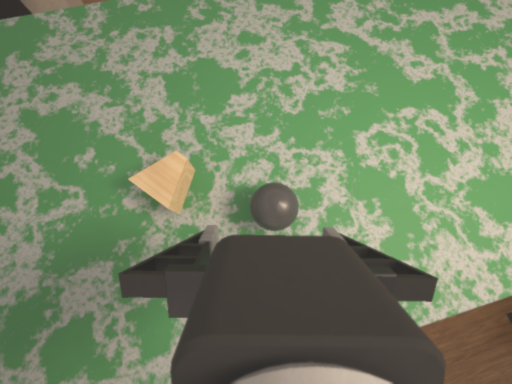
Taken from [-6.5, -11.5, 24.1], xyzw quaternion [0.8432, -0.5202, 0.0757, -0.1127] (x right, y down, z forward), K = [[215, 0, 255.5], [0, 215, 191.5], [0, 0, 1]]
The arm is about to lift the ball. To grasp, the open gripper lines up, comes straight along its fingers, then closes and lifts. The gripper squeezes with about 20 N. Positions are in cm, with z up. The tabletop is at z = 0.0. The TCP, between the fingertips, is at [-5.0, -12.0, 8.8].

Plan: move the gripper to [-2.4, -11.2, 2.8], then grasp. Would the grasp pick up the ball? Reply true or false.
true
